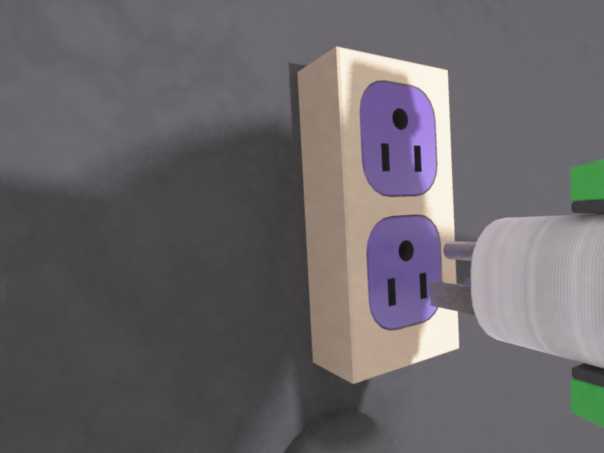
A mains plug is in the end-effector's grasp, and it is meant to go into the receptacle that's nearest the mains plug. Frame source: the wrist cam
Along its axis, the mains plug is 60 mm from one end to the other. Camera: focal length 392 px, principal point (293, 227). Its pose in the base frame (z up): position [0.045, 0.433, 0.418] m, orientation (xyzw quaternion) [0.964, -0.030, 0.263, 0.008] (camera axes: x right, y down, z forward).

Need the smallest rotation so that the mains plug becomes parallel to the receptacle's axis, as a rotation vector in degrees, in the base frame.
[1, 4, 0]
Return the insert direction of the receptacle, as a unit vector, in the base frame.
[0.00, 0.00, -1.00]
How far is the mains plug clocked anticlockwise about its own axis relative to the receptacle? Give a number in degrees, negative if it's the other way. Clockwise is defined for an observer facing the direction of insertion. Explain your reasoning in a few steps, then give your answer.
Across its leading end, its midline runs from (448, 241) to (449, 302)
Matched to the receptacle, that would run from (446, 241) to (450, 302)
So it's rolled about 4° clockwise
Answer: -4
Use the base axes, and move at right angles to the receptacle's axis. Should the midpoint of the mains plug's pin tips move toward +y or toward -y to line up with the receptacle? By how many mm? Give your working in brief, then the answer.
Move toward the bottom of the picture ≈ 1.1 mm, along [-0.20, -0.98, 0.00]
Move away from the viewer ≈ -3.9 mm, along [0.98, -0.20, 0.00]
y: 1.1 × -0.98 + -3.9 × -0.2 = -0.3 mm
Answer: 0.3 mm -y
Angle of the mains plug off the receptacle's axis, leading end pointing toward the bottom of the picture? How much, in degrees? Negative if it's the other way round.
0
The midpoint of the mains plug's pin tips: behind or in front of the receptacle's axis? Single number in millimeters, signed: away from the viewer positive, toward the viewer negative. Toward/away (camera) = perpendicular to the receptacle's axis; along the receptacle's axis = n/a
3.9
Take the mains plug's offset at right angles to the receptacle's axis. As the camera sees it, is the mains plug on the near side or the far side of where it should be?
the far side
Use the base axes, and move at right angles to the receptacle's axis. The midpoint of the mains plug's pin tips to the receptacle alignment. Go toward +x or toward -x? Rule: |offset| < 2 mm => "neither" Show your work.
Move toward the bottom of the picture ≈ 1.1 mm, along [-0.20, -0.98, 0.00]
Move away from the viewer ≈ -3.9 mm, along [0.98, -0.20, 0.00]
x: 1.1 × -0.2 + -3.9 × 0.98 = -4.0 mm
Answer: -x
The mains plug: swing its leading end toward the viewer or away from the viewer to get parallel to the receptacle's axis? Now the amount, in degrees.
4° toward
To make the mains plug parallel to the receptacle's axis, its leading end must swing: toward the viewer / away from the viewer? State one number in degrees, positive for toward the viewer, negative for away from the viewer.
4
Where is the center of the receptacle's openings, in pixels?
(407, 271)
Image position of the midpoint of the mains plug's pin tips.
(448, 272)
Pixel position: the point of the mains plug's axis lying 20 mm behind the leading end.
(520, 279)
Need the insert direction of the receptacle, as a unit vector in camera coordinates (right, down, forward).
[-0.51, 0.00, 0.86]
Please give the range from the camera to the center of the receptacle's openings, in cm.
11.8 cm
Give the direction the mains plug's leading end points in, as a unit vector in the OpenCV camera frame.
[-0.44, 0.01, 0.90]
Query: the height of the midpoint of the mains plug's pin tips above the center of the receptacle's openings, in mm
10.9
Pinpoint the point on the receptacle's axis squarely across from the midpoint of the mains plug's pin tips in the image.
(438, 275)
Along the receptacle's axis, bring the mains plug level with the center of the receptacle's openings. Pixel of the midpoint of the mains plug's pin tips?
(417, 268)
